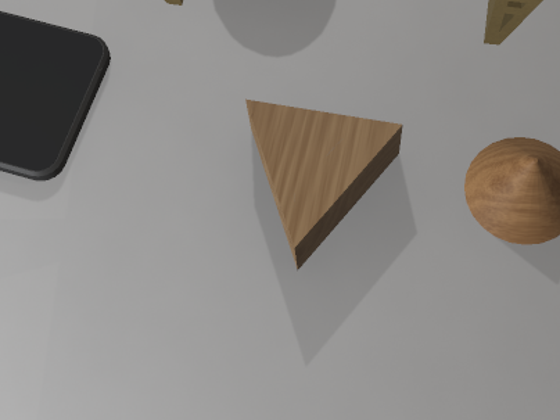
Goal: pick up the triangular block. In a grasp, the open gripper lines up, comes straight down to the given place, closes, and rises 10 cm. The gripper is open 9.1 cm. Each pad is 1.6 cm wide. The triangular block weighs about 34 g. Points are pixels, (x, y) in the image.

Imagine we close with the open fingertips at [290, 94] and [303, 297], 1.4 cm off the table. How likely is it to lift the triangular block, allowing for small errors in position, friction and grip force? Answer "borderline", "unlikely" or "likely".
likely
